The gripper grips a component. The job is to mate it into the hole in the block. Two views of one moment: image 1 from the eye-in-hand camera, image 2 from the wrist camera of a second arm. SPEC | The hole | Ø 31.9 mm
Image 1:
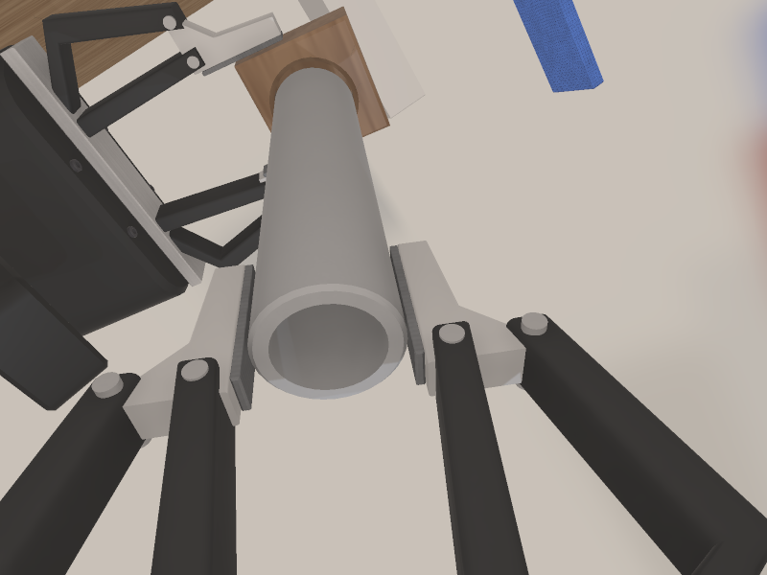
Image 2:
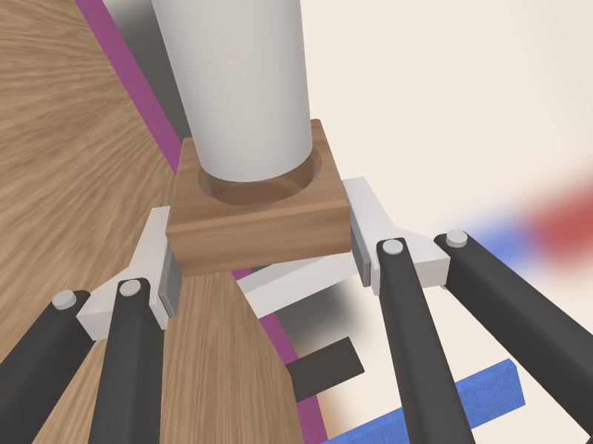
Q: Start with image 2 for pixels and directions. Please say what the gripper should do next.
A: It's lined up and straight, so push it straight in.
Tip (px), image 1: (314, 108)
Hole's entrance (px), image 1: (314, 103)
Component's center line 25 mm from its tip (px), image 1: (316, 133)
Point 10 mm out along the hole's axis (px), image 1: (315, 112)
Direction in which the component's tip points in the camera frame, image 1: [-0.13, -0.61, 0.78]
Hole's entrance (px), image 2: (259, 166)
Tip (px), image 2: (256, 148)
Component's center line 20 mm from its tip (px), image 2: (242, 78)
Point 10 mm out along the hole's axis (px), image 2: (253, 135)
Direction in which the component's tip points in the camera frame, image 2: [0.10, 0.75, 0.65]
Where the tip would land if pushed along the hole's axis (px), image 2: (259, 166)
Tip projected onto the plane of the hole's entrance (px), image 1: (314, 103)
